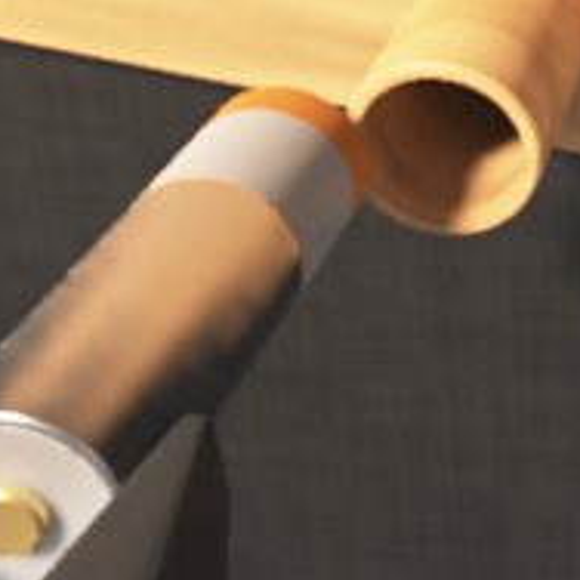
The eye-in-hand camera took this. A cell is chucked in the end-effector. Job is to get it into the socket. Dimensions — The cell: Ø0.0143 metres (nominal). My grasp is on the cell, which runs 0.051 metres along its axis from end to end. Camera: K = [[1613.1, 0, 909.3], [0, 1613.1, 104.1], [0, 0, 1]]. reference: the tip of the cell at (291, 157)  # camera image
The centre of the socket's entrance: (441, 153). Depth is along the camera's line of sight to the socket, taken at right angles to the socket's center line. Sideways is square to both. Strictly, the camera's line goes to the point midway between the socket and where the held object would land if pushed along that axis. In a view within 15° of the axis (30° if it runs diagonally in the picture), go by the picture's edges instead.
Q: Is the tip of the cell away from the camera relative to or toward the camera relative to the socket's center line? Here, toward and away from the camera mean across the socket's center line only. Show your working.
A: Tip at (291, 157), socket at (441, 153)
Gap along the axis ≈ 0.5 mm
Pushed straight in, it lands at (293, 154)
Its miss has a component of 70.0 px away from the camera
Scale that way ≈ 9.42 px/mm
Offset = 70.0 / 9.42 = 7.4 mm
Answer: away
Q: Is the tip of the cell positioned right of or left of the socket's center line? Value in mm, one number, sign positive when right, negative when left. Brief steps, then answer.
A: Tip at (291, 157), socket at (441, 153)
Gap along the axis ≈ 0.5 mm
Pushed straight in, it lands at (293, 154)
Its miss has a component of 126.7 px left
Scale that way ≈ 11.57 px/mm
Offset = 126.7 / 11.57 = 11.0 mm
Answer: -11.0
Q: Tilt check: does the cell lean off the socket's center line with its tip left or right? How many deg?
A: 2° right
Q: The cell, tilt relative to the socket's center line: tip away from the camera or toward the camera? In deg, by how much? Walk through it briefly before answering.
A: Tip at (291, 157)
30 mm back along its center line: (149, 338)
If it were straight, that would be at (155, 359)
The difference has a component of 16.1 px toward the camera
At about 10.75 px/mm, that's 16.1 / 10.75 = 1.5 mm
Its rear end leans asin(1.5 / 30) = 3° that way, so its tip points away from the camera
Answer: 3° away
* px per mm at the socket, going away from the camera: 9.5
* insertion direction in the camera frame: [-0.01, -0.46, 0.89]
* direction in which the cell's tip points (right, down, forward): [-0.01, -0.41, 0.91]
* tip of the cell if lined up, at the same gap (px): (439, 156)
